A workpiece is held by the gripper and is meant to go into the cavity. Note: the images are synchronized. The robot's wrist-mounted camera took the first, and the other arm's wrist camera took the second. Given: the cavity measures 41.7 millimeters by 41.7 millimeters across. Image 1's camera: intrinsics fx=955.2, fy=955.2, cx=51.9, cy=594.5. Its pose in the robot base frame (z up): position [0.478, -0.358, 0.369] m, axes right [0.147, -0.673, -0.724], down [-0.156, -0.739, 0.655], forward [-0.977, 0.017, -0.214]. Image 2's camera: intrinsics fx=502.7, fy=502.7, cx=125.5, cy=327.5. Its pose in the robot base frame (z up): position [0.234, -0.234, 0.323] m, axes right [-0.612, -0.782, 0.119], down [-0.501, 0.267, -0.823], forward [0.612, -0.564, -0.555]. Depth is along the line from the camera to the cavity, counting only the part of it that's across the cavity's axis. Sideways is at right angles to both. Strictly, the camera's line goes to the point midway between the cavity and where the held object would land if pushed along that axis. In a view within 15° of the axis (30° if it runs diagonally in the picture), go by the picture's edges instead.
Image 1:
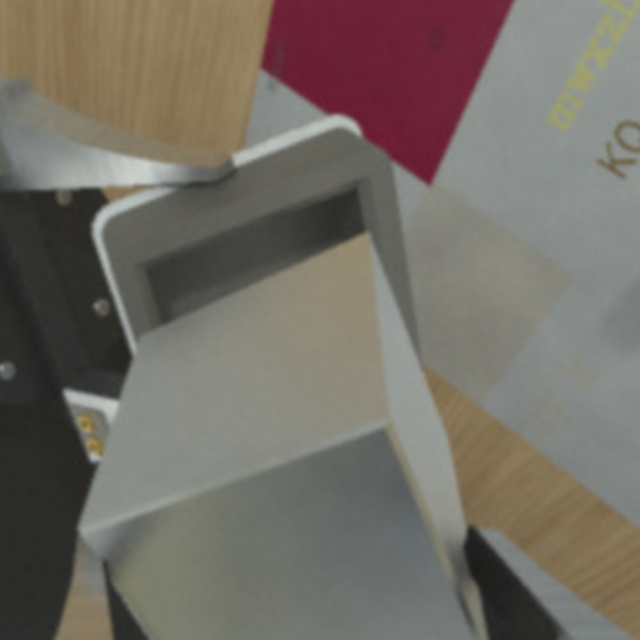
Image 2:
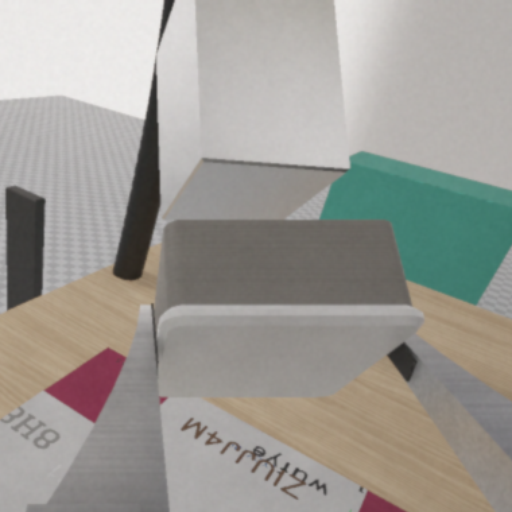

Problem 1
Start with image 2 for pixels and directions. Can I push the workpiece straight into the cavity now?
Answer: No. Swing the workpiece's back end 3° to the left and 15° away from the viewer, pivoting on its leading end. Twist it 10° clockwise, as seen from its back end. Move the workpiece 2 mm away from the viewer. Then guide it straight in.
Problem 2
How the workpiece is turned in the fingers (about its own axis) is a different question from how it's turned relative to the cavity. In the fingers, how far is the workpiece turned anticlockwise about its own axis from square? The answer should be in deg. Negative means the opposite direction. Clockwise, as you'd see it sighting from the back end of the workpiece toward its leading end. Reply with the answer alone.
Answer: 31
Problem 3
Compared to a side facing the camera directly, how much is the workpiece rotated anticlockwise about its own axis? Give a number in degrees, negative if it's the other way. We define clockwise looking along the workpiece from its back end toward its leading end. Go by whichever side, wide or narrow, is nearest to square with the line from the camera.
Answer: 25
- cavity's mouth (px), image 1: (275, 331)
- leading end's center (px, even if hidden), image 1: (294, 385)
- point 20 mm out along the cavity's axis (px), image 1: (300, 370)
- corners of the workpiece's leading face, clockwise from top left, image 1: (146, 336), (365, 236), (441, 434), (237, 505)
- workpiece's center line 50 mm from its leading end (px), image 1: (287, 552)
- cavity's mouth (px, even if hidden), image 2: (254, 277)
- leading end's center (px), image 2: (245, 198)
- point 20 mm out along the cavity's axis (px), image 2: (247, 218)
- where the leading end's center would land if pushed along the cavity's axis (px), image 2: (254, 273)
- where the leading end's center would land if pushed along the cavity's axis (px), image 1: (263, 333)
